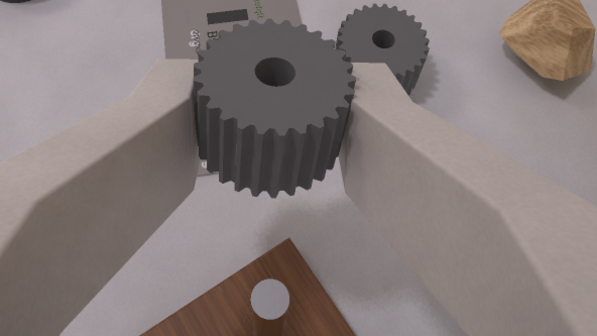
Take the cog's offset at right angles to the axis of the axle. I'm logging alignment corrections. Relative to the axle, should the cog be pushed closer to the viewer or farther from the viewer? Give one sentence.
It should be pushed closer to the viewer.

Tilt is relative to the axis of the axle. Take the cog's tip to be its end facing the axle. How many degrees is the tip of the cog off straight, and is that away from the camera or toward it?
12°, toward the camera

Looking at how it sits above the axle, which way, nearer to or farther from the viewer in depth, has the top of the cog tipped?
Away from the viewer

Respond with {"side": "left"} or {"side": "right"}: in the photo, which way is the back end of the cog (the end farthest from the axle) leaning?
{"side": "right"}

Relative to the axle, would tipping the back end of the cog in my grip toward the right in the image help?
No

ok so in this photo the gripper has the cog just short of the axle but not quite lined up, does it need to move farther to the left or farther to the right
farther to the right
